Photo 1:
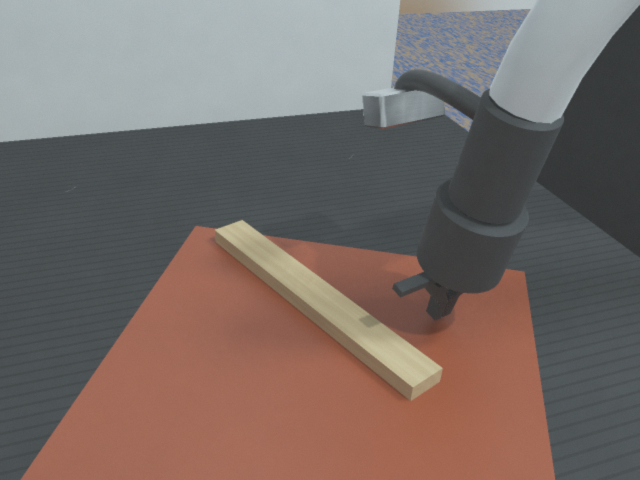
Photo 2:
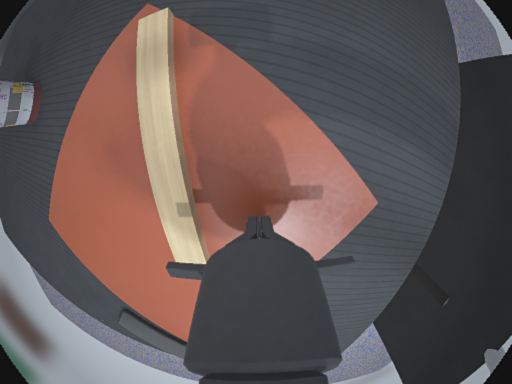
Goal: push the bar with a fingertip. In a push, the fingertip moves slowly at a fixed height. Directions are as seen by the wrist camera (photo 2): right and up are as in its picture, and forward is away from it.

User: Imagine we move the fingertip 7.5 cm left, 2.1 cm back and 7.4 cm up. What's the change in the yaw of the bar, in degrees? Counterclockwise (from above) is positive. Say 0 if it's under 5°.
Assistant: 0

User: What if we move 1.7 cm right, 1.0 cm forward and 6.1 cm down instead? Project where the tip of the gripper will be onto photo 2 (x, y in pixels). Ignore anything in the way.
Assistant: [278, 287]
